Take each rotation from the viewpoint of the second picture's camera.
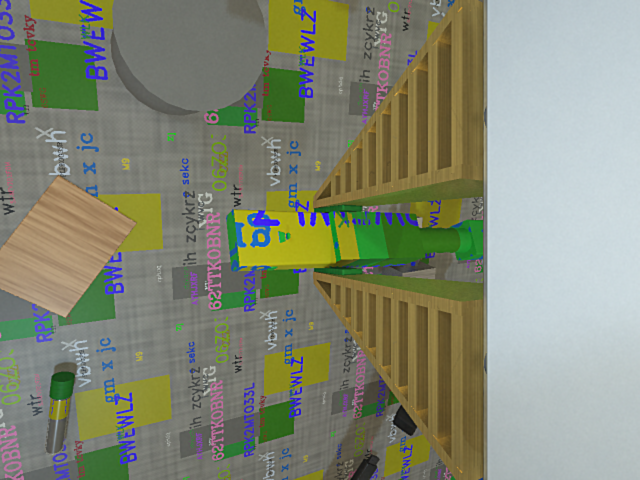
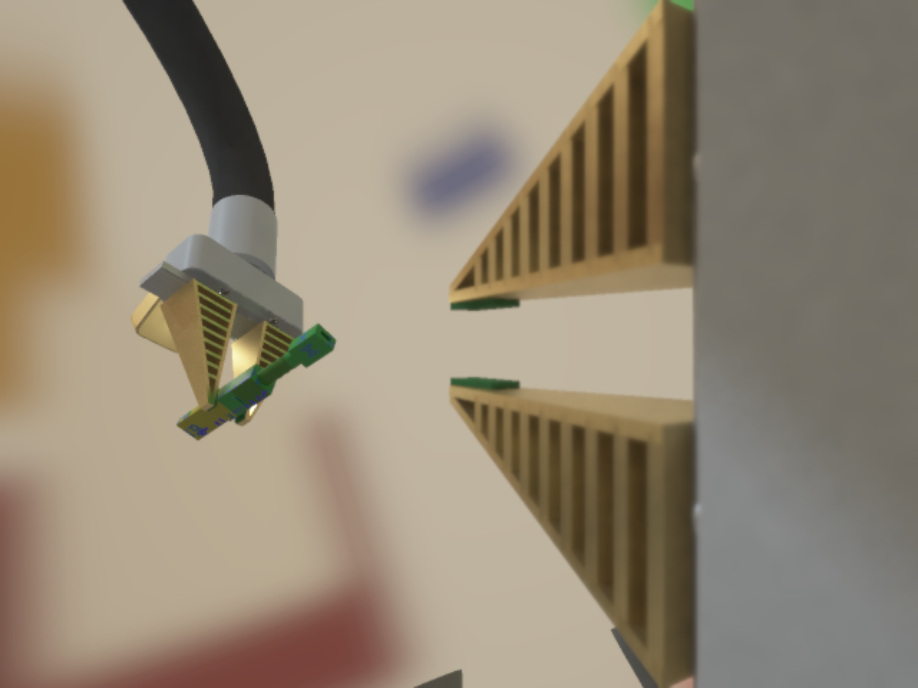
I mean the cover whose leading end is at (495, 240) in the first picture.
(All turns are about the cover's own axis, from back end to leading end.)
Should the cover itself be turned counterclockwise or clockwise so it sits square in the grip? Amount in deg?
counterclockwise, 17°
